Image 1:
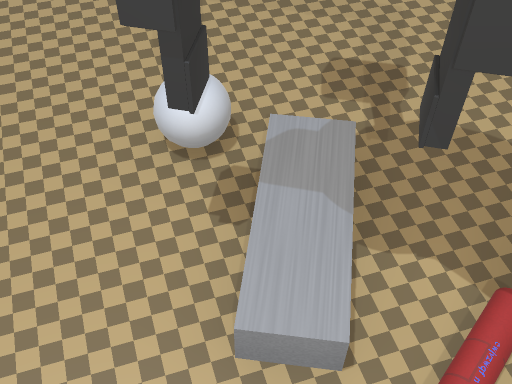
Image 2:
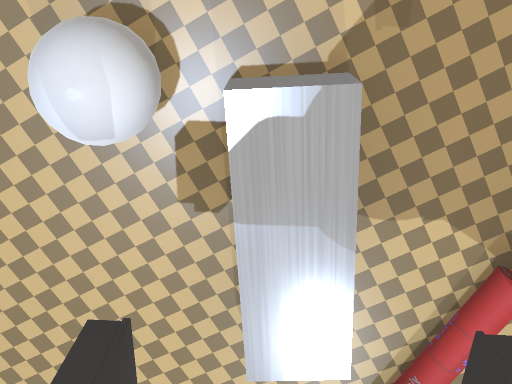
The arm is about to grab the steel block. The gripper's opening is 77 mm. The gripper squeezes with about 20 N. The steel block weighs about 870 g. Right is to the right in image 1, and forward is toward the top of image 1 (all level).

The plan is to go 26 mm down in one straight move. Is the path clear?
Yes.
